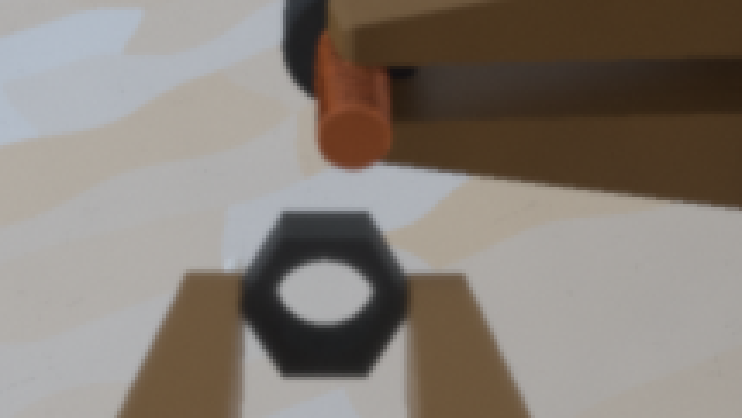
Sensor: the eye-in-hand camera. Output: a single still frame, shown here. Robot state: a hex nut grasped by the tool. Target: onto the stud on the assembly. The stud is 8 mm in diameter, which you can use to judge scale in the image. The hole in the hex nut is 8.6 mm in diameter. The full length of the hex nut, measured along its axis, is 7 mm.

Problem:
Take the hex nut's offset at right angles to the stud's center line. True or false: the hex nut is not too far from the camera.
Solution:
True

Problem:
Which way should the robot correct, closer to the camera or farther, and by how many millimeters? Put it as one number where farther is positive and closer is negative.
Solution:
+3.2 mm
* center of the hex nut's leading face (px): (325,278)
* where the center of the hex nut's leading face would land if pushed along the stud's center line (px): (326,112)
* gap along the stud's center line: 28.9 mm
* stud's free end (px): (353,139)
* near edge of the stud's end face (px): (353,106)

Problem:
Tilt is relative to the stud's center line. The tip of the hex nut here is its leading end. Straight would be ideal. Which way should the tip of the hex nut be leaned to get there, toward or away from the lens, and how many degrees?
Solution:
Toward the lens, 13.0°
